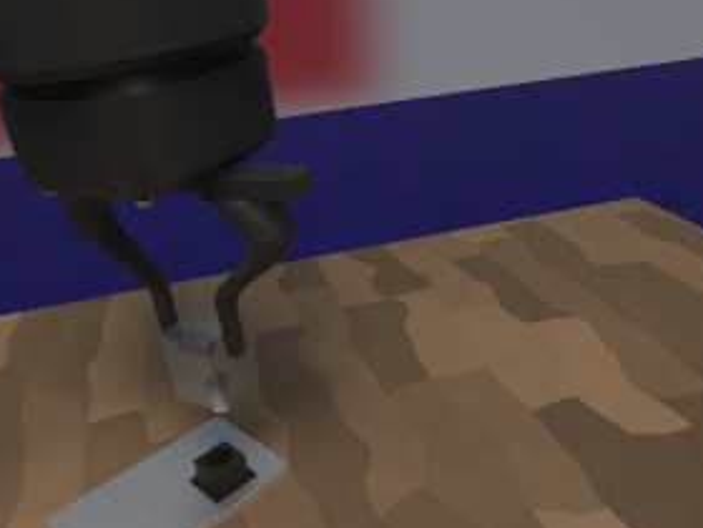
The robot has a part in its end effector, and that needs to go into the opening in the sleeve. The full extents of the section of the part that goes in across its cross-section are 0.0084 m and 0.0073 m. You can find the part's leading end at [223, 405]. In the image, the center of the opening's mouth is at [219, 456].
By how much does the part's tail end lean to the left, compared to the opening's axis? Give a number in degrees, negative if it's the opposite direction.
3
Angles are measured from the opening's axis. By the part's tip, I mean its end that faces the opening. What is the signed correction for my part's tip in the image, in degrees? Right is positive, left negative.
-3°
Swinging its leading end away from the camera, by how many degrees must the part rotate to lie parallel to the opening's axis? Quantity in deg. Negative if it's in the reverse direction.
-1
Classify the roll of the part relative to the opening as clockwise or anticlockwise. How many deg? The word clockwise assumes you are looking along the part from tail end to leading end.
Hard to tell from this view: probably between 7 deg clockwise and 30 deg anticlockwise. I'd look again from closer, or from another side.
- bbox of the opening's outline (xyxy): [206, 448, 231, 465]
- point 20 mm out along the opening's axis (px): [209, 408]
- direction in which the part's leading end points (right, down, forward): [0.13, 0.89, 0.44]
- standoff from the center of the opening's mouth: 17.8 mm
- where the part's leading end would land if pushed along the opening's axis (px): [231, 447]
